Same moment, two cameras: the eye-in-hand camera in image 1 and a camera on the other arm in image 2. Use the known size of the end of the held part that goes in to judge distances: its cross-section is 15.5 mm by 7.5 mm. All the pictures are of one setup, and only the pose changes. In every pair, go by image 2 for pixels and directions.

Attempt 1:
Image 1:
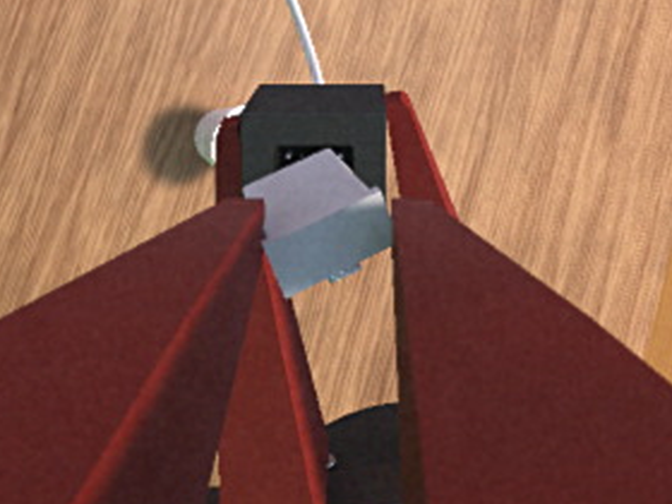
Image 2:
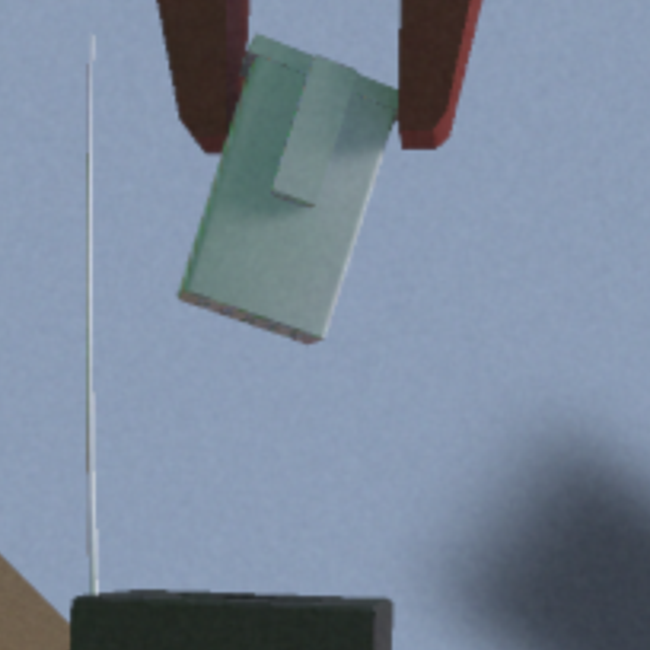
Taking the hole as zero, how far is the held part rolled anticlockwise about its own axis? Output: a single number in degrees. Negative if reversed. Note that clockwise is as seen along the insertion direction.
+21

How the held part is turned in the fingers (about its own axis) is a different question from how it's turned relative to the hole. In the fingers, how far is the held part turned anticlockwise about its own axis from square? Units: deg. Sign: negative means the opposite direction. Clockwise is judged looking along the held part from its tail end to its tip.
+21

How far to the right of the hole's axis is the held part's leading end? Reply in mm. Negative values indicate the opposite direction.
-0.3

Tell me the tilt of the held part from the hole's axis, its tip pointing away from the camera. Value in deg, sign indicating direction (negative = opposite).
+3
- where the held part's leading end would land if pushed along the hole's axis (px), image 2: (240, 595)

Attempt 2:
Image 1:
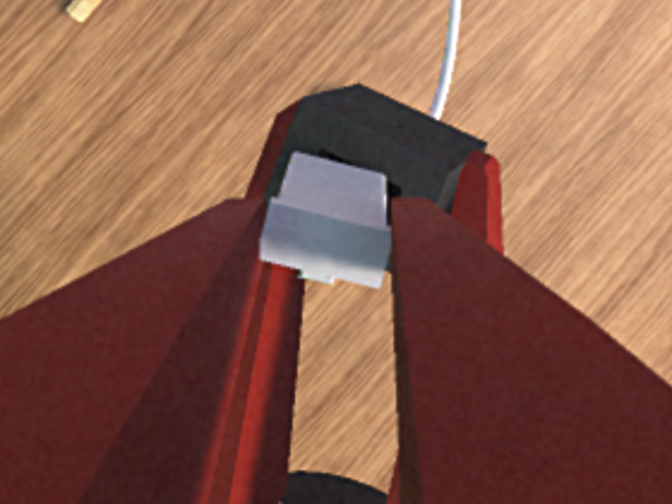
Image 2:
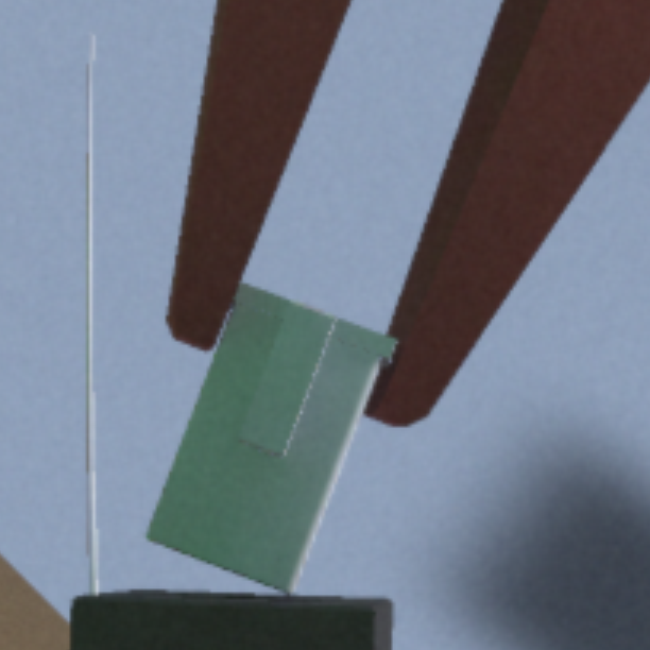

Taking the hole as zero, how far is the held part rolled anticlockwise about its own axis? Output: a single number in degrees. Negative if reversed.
+7

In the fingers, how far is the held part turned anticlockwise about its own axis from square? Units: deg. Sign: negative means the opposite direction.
-15

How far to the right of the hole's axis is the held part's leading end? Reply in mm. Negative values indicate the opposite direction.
-2.3

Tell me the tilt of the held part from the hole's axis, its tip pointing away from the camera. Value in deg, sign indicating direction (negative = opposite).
+3
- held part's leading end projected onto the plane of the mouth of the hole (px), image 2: (220, 596)

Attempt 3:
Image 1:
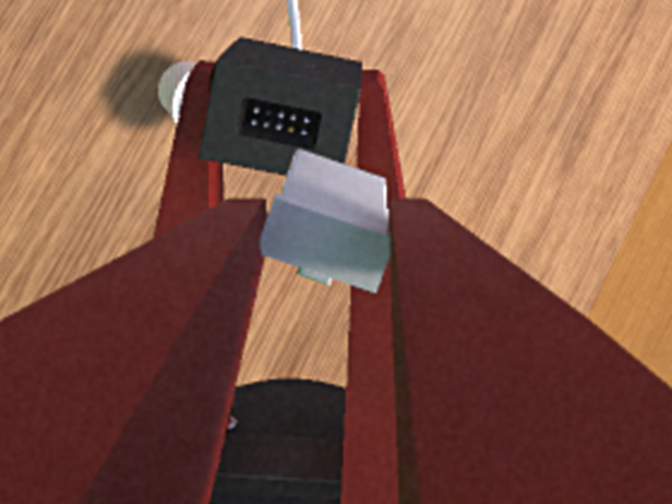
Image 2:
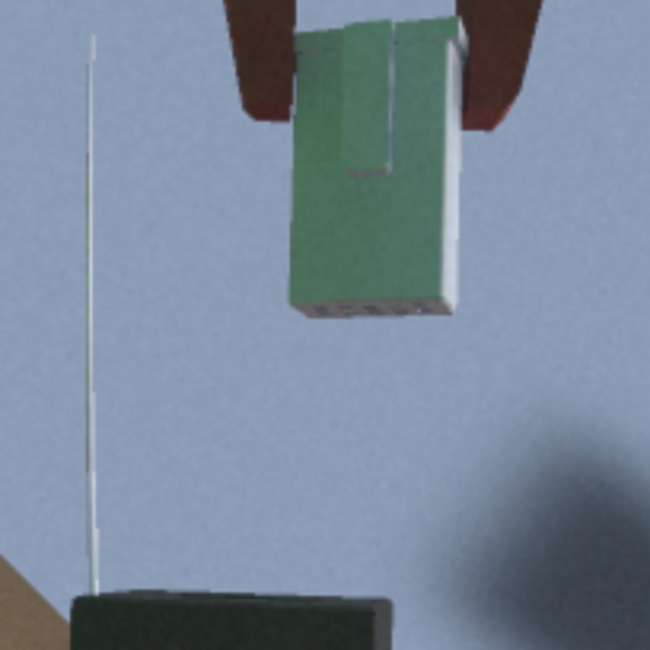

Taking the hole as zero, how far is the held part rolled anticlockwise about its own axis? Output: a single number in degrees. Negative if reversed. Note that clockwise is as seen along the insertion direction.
-8

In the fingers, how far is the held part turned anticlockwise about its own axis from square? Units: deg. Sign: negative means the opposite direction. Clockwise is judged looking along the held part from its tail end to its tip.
-20

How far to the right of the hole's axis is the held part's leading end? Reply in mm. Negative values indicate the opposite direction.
+12.0

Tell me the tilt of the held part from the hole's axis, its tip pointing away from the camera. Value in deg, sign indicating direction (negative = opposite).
0
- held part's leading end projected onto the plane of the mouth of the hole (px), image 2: (364, 601)

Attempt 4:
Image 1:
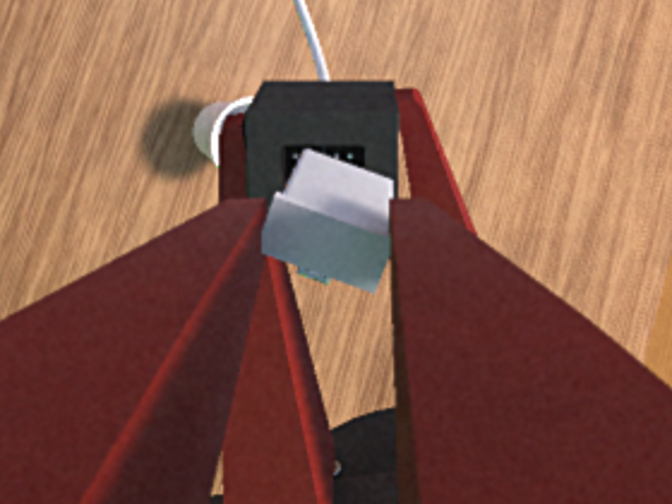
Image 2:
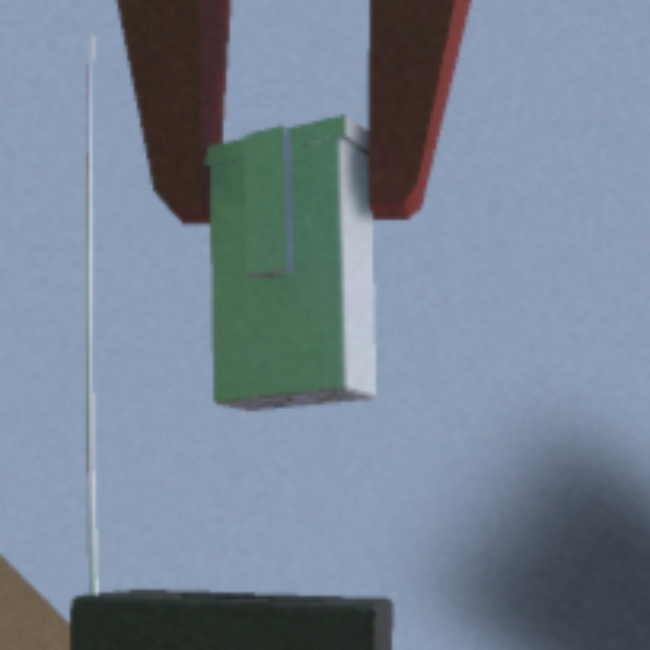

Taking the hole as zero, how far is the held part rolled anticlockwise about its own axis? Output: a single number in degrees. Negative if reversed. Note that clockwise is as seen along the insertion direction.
-20

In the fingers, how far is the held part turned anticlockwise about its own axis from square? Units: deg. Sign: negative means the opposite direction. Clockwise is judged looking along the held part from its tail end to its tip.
-20

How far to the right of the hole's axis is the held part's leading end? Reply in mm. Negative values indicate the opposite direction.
+4.6

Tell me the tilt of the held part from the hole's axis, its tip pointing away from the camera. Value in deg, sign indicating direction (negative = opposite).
-1
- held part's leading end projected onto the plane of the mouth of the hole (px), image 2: (288, 597)

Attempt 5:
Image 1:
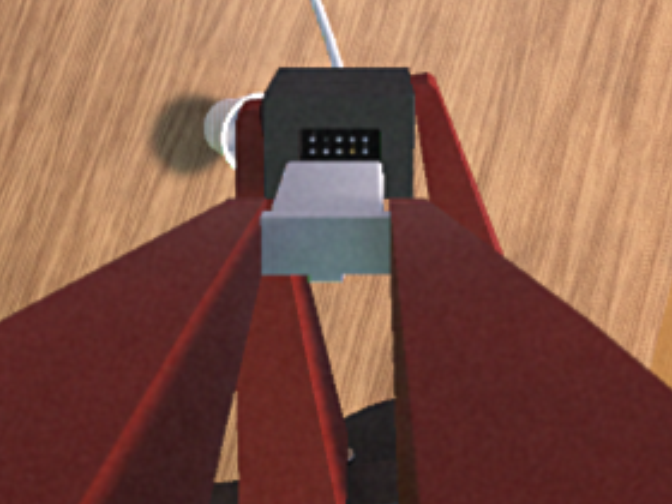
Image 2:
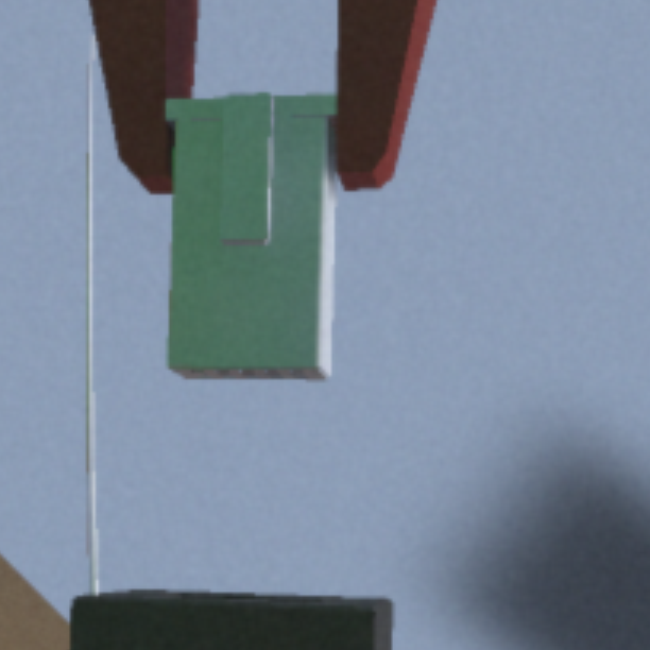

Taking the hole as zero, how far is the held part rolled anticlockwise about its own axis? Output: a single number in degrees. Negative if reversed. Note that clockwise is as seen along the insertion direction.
0

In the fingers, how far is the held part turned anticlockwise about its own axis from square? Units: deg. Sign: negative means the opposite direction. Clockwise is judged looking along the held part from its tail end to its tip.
0

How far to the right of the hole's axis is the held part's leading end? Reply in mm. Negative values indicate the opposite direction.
0.0

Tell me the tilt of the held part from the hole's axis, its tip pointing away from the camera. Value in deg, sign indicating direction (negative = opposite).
0
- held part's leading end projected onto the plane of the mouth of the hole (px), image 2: (243, 597)
